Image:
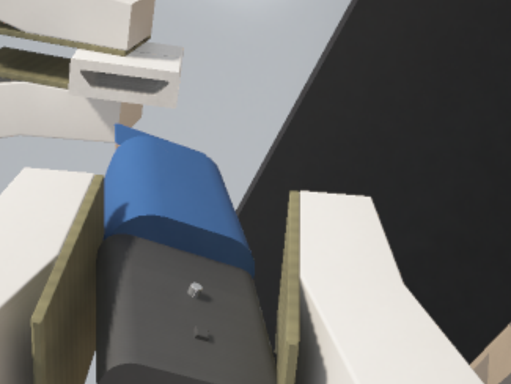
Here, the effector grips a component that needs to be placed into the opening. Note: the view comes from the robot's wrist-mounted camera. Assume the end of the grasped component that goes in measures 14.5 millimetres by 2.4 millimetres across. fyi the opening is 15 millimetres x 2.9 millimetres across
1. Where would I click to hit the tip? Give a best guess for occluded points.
(158, 144)

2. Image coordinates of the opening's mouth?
(124, 83)

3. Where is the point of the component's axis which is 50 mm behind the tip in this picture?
(187, 353)

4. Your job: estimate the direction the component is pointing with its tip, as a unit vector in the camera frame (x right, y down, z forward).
[-0.15, -0.50, 0.85]

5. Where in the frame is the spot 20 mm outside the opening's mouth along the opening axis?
(113, 113)

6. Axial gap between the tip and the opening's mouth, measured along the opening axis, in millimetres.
Can't tell exactly when looking along the axis: roughly 14 to 32 mm. A side view would settle it.

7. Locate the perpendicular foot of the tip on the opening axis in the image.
(110, 120)

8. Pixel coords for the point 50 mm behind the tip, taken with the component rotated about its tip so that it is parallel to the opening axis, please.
(133, 288)

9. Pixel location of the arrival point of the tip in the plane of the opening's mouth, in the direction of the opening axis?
(165, 105)

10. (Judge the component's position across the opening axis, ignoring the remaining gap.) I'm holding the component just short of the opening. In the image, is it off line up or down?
down

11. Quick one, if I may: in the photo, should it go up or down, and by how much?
Up, 3.8 mm

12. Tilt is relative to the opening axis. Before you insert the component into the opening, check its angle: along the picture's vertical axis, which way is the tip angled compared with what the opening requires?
Up

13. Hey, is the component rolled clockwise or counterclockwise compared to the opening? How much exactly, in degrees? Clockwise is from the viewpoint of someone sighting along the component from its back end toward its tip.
clockwise, 15 degrees

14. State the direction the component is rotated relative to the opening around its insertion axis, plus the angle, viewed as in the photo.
clockwise, 15°

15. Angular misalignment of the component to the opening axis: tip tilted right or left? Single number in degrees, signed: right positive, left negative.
-6

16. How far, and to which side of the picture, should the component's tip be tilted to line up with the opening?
6° to the right
